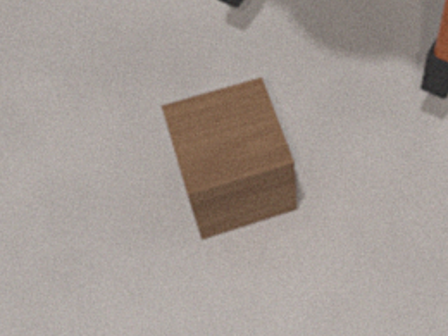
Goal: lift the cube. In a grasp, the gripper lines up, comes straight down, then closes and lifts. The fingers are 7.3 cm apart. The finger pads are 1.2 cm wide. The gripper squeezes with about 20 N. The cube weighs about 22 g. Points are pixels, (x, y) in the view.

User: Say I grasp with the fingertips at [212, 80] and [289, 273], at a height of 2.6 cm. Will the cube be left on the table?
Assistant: No.
